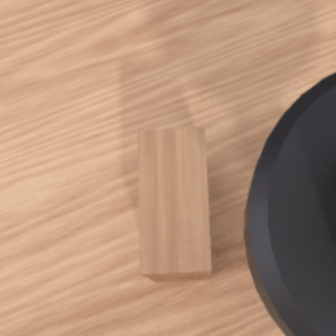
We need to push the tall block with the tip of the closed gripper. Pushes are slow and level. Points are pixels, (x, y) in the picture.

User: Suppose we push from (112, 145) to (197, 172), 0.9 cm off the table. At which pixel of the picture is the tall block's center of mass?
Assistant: (178, 212)

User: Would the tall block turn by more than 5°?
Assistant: Yes.
